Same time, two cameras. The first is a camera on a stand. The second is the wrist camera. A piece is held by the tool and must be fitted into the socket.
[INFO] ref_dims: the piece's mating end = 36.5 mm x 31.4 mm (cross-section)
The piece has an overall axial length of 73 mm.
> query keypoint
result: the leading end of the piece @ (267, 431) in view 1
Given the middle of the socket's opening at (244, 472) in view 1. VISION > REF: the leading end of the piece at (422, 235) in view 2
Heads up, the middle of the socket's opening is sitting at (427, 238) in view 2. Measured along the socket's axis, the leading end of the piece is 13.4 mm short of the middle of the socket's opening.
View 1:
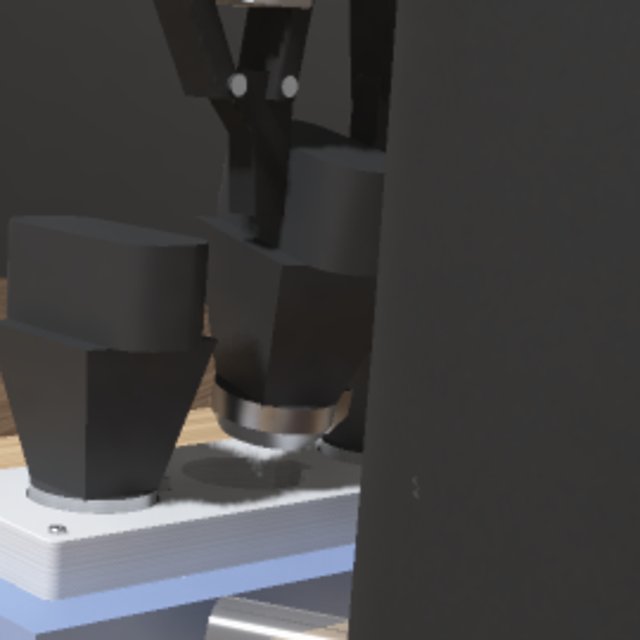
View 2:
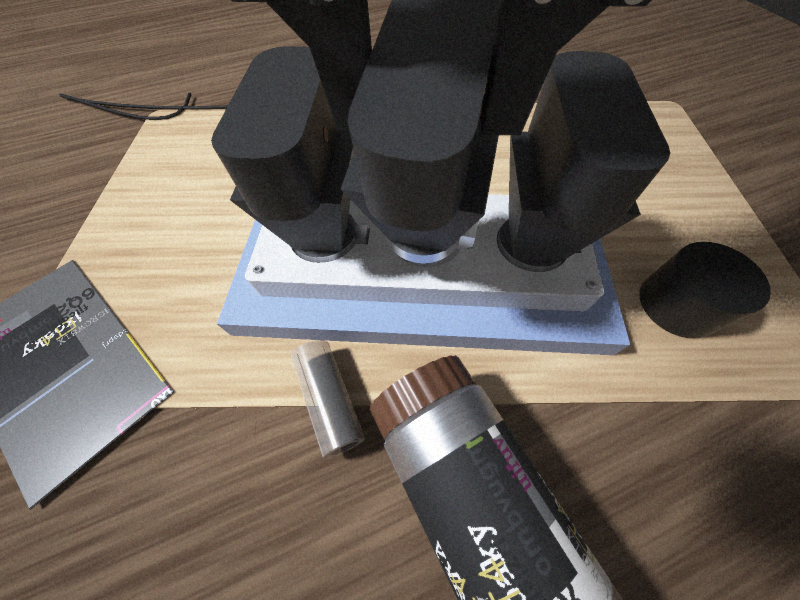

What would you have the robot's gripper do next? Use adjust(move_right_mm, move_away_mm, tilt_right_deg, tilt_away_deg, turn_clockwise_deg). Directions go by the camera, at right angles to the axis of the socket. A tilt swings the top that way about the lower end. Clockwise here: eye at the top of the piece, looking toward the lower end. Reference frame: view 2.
adjust(1.9, 9.7, 0, 9, -10)
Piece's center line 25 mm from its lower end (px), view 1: (285, 337)
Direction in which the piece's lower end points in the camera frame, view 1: [-0.13, 0.90, 0.42]
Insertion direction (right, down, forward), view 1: [-0.04, 0.95, 0.31]
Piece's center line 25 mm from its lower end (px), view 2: (424, 197)
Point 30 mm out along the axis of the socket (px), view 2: (430, 188)
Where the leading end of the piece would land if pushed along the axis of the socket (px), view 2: (422, 254)
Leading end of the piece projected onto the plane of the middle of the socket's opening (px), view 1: (262, 482)
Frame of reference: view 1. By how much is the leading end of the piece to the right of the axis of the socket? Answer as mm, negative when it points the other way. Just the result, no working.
5.0
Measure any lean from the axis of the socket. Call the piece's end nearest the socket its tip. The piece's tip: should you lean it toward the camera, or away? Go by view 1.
toward
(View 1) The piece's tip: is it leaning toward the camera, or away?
away
